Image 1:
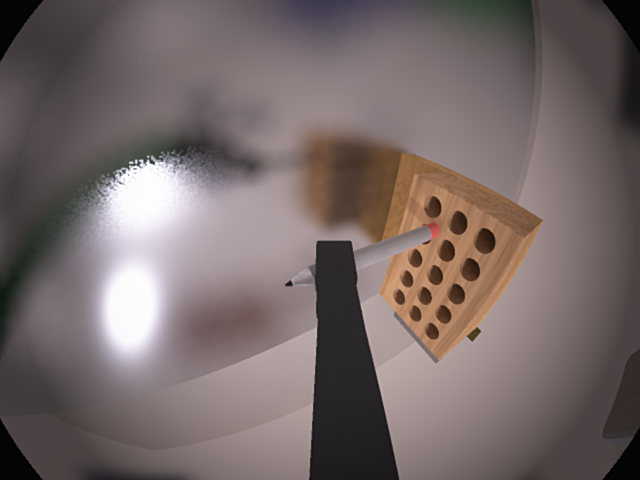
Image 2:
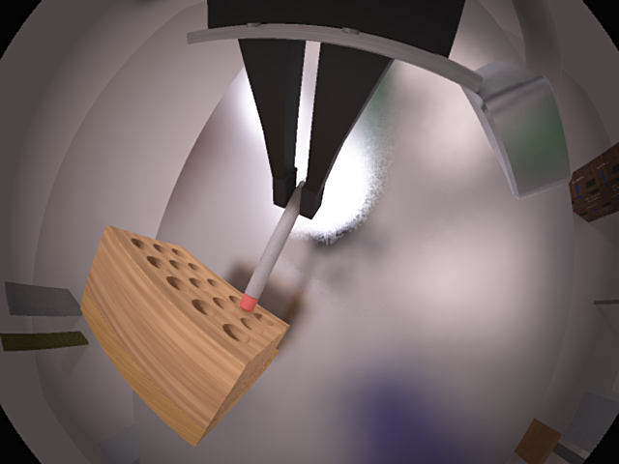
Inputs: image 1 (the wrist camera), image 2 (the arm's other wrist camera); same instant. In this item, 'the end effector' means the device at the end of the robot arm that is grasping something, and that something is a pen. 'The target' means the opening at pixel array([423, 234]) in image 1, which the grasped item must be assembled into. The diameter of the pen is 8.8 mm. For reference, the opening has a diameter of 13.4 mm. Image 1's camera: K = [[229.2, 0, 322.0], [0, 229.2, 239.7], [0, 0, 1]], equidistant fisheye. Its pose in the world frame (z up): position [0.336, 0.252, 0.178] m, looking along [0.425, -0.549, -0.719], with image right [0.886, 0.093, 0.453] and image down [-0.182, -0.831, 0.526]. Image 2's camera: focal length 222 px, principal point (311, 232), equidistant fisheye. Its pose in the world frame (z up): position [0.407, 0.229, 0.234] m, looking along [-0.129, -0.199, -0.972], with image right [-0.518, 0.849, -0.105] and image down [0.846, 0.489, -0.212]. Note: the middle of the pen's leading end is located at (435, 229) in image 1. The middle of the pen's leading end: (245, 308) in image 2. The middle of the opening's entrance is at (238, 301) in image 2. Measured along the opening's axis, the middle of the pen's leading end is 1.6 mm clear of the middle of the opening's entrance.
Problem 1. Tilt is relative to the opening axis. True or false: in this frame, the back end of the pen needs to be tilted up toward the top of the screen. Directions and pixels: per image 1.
True

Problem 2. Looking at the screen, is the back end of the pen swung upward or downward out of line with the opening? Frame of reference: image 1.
downward

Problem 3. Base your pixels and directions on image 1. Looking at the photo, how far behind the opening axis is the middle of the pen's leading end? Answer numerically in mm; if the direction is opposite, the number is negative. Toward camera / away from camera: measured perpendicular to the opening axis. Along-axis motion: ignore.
-11

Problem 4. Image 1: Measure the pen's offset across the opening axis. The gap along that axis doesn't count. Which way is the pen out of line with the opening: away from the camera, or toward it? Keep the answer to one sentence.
It is out of line toward the camera.

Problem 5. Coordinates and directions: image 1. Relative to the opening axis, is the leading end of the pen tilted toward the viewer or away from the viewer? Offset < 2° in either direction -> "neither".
toward

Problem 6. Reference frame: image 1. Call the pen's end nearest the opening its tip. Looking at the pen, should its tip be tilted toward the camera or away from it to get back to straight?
away

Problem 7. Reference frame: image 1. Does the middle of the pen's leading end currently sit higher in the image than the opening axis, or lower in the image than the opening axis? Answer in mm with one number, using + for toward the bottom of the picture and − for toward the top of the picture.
-1

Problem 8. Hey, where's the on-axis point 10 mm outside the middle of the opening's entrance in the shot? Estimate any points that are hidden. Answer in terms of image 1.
(413, 237)

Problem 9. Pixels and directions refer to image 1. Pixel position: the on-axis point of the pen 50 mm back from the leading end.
(368, 255)

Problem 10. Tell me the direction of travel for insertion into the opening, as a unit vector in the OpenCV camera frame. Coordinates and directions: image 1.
[0.89, -0.19, 0.42]

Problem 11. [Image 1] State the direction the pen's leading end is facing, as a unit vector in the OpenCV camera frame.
[0.89, -0.27, 0.37]

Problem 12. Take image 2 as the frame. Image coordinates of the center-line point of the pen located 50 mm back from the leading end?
(283, 229)

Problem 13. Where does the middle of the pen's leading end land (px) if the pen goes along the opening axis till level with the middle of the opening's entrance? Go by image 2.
(244, 311)

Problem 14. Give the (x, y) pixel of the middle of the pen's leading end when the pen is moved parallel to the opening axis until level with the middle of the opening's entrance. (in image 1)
(436, 228)
